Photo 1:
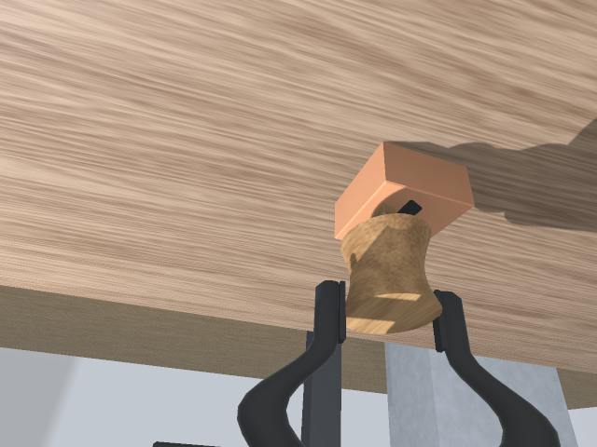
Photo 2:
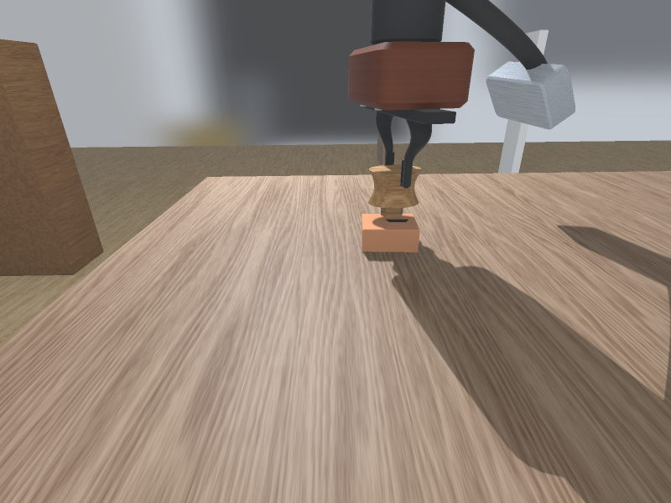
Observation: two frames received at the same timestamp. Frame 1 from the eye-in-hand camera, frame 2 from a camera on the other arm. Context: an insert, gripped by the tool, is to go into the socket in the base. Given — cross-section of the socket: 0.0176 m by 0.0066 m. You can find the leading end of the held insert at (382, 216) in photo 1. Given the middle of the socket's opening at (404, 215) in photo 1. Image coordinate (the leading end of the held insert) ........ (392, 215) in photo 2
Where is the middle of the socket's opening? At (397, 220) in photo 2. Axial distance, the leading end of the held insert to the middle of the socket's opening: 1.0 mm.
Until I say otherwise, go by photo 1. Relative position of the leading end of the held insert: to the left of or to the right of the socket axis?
left

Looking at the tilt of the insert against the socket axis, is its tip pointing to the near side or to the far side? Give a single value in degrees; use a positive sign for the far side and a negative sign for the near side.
0

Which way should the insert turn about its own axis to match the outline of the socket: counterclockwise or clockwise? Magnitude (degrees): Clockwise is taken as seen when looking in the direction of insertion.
clockwise, 7°

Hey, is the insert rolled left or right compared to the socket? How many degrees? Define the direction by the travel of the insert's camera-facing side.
left, 7°
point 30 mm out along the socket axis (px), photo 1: (412, 295)
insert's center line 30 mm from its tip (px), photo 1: (387, 297)
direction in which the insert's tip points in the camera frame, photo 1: [0.07, -0.84, 0.54]
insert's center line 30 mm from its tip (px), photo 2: (394, 177)
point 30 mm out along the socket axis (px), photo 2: (399, 181)
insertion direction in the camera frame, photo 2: [0.01, 0.90, 0.43]
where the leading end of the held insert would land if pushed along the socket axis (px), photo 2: (392, 217)
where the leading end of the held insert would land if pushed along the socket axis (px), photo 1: (381, 214)
